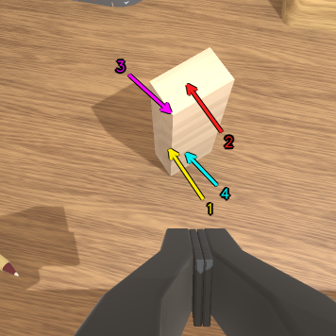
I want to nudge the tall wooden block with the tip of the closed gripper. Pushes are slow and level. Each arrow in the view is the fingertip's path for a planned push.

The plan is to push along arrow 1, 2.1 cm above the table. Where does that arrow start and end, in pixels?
From (202, 198) to (170, 150)

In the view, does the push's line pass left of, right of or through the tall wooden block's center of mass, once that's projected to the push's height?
Left of it

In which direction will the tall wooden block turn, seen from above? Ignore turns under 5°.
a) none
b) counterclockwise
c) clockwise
c
